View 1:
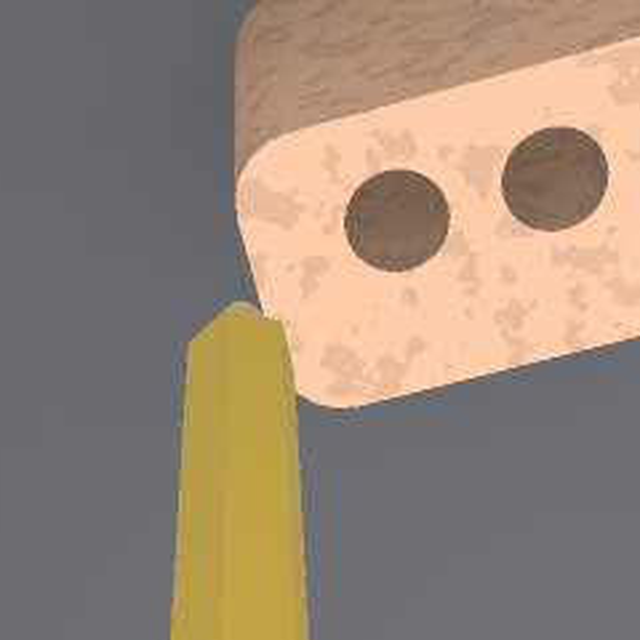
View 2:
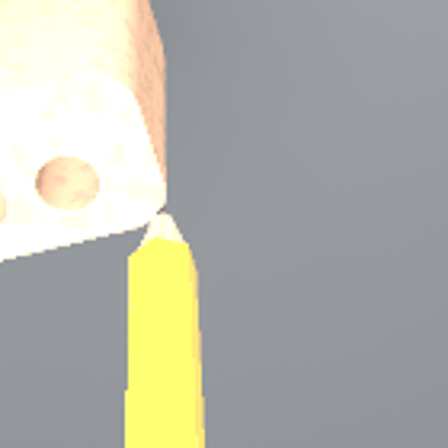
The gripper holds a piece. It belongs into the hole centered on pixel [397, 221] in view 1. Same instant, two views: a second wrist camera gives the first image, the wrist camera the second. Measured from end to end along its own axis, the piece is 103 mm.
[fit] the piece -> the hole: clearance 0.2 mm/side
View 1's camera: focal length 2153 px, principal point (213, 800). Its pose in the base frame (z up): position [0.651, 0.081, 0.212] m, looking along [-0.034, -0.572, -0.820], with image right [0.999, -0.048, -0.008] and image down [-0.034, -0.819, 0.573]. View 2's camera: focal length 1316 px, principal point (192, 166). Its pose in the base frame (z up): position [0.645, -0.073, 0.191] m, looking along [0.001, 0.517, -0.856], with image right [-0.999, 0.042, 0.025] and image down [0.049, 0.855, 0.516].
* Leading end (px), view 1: (241, 303)
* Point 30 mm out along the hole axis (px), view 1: (423, 373)
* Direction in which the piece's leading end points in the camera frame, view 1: [0.01, -0.54, 0.84]
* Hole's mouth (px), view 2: (67, 183)
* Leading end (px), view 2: (162, 208)
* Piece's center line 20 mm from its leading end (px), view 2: (163, 309)
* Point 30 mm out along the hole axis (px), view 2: (52, 323)
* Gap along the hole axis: 10.5 mm
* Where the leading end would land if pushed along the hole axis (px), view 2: (161, 165)
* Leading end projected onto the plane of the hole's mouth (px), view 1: (241, 254)
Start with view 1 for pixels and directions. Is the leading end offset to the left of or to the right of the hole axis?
Left
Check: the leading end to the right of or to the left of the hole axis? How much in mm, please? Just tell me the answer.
12.8 mm left
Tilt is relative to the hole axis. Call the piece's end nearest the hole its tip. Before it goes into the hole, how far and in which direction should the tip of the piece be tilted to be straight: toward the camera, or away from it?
2.0° toward the camera
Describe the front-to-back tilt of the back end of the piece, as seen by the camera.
Leaning toward the camera
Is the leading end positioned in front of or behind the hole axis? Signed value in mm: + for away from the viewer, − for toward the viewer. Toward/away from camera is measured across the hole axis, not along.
+1.3
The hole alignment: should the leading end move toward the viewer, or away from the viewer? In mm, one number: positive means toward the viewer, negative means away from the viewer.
+1.3
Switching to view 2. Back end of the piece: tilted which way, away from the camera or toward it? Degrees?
Away from the camera, 1.9°
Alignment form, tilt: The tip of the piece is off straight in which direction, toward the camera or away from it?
The tip is off straight by 1.9° toward the camera.
